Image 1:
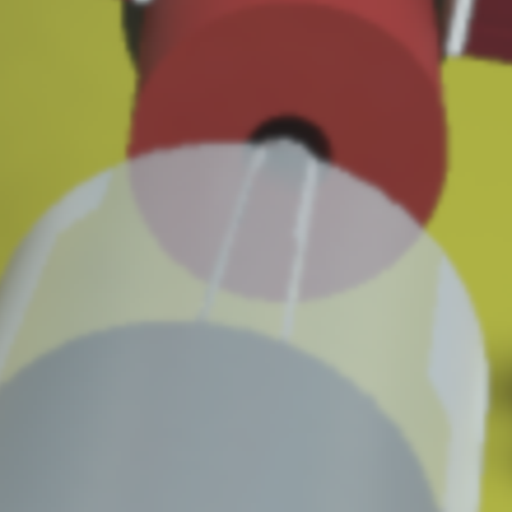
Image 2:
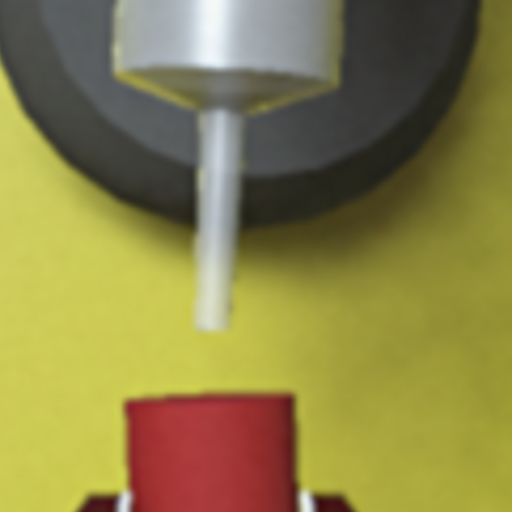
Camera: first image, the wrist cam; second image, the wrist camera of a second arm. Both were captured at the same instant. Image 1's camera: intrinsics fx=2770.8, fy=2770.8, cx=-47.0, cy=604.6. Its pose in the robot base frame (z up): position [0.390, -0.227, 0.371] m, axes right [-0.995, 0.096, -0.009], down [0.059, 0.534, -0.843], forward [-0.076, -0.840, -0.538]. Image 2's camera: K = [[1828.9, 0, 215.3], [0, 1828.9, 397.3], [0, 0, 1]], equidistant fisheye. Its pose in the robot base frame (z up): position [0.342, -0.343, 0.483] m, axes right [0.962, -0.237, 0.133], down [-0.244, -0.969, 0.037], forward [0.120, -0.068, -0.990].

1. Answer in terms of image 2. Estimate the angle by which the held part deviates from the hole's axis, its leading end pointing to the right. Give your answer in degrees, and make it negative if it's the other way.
-5

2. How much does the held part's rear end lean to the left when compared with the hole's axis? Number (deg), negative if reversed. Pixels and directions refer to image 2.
-5

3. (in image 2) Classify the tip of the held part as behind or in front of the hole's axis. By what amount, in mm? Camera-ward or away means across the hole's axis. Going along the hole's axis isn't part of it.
In front, 1.7 mm

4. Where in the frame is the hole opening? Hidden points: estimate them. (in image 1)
(287, 156)

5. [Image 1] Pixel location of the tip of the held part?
(282, 172)

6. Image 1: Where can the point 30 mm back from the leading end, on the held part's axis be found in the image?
(209, 464)

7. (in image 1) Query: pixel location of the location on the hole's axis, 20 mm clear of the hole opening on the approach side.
(285, 332)

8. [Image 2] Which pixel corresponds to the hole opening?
(209, 396)

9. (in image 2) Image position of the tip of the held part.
(212, 329)

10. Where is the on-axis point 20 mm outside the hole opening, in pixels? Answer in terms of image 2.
(201, 180)

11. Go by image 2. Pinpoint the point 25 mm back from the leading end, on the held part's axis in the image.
(226, 58)

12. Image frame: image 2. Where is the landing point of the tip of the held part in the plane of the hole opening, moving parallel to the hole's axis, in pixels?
(215, 397)

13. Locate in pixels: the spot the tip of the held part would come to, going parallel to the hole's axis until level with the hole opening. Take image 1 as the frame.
(283, 123)

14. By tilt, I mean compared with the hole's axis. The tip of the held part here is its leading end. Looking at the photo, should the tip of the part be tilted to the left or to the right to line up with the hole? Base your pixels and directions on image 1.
To the left.

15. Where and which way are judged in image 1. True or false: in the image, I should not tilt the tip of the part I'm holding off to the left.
False
